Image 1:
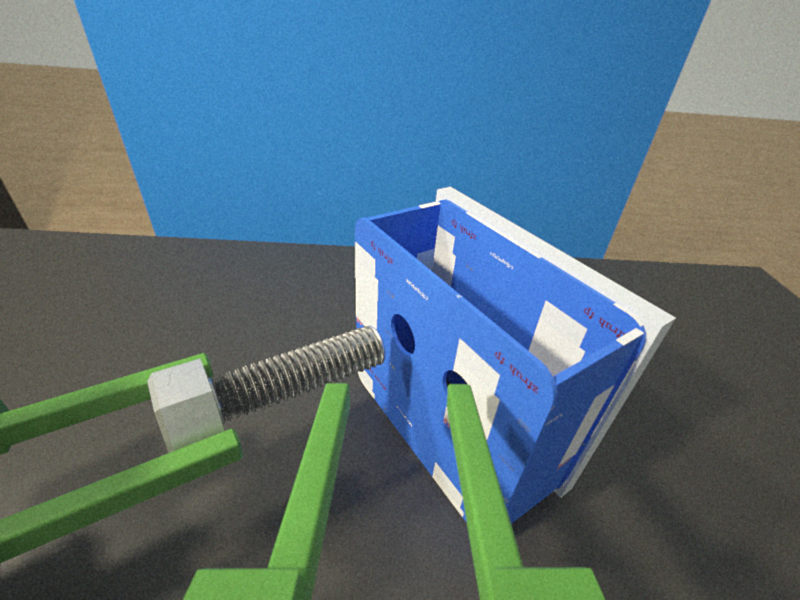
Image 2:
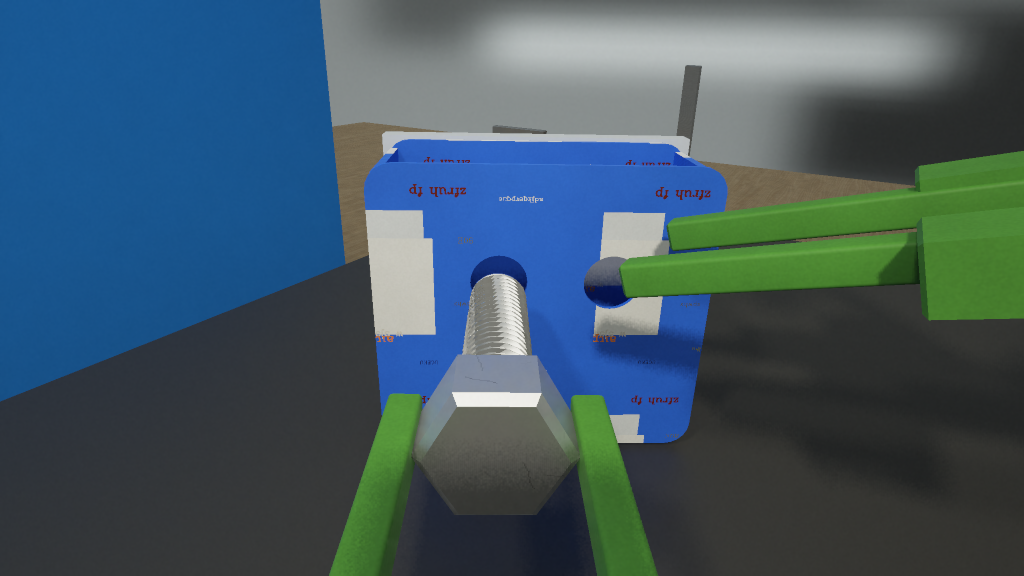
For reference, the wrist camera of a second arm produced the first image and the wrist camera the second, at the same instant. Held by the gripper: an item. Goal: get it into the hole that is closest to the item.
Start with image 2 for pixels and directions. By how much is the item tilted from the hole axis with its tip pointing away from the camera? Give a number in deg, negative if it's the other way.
+2
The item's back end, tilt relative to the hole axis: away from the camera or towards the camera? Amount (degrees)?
Towards, 2°
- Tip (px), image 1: [375, 344]
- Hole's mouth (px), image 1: [402, 334]
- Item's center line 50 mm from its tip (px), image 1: [269, 382]
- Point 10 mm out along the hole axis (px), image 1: [385, 341]
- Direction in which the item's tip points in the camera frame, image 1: [0.83, -0.27, 0.48]
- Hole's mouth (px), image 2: [498, 282]
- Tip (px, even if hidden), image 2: [498, 298]
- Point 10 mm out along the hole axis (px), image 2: [499, 293]
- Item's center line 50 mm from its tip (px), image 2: [497, 368]
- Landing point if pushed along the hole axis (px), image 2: [497, 282]
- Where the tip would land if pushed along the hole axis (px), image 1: [402, 333]
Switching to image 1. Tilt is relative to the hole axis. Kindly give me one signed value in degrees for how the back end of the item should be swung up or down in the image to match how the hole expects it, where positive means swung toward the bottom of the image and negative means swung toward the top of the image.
+2°
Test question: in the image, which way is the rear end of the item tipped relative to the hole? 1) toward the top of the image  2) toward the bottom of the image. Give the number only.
1
